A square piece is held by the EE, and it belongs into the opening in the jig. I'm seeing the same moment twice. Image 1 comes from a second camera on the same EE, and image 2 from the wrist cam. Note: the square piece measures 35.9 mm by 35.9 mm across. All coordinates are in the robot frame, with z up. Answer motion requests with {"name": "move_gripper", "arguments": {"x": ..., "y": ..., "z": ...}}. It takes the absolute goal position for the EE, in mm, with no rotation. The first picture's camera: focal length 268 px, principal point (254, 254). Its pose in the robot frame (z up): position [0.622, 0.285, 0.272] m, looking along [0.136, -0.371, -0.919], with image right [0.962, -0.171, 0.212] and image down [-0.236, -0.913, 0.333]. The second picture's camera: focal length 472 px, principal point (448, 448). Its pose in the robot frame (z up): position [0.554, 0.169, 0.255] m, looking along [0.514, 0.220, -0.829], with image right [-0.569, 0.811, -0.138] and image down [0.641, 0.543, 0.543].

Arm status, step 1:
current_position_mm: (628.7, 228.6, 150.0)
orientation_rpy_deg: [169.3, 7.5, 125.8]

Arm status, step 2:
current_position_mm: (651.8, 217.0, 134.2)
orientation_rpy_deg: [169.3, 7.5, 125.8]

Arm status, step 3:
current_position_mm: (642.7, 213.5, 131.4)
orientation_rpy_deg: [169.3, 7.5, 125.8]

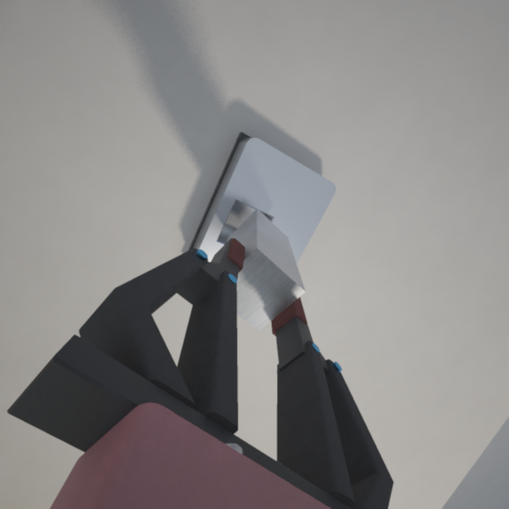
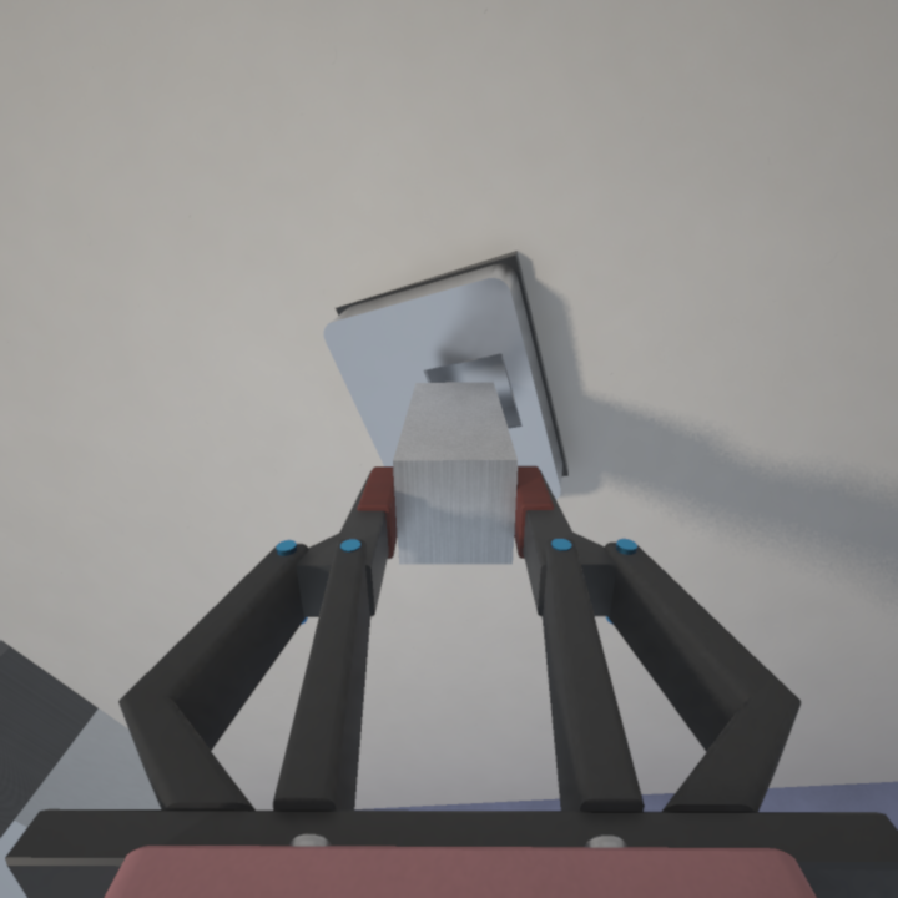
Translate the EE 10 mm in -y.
{"name": "move_gripper", "arguments": {"x": 642.7, "y": 203.5, "z": 131.4}}

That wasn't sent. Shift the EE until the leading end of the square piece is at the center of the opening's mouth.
{"name": "move_gripper", "arguments": {"x": 637.0, "y": 218.0, "z": 112.8}}
